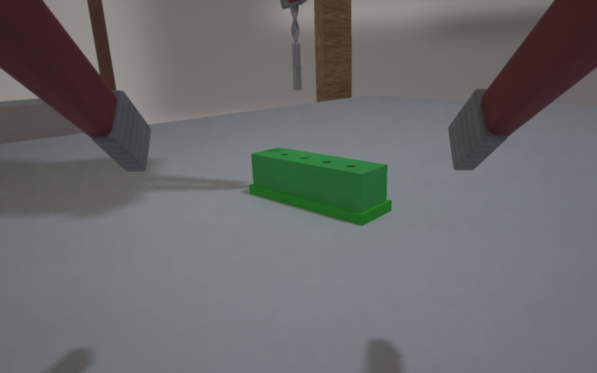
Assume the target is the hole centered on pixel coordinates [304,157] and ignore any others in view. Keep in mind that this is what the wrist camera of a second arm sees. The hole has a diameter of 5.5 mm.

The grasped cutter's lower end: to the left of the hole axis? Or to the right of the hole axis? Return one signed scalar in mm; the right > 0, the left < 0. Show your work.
Lower end at (297, 89), hole at (304, 157)
Gap along the axis ≈ 38.7 mm
Pushed straight in, it lands at (300, 152)
Its miss has a component of 4.1 px to the left
Scale that way ≈ 1.62 px/mm
Offset = 4.1 / 1.62 = 2.5 mm
Answer: -2.5
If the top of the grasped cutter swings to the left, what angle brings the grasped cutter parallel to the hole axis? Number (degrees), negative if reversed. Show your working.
Lower end at (297, 89)
30 mm back along its center line: (295, 37)
If it were straight, that would be at (295, 37)
The difference has a component of 0.0 px to the left
At about 1.7 px/mm, that's 0.0 / 1.7 = 0.0 mm
Its top leans asin(0.0 / 30) = 0° that way
Answer: 0
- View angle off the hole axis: 77°
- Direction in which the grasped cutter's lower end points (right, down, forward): [0.04, 0.96, 0.29]
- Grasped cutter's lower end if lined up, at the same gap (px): (302, 91)
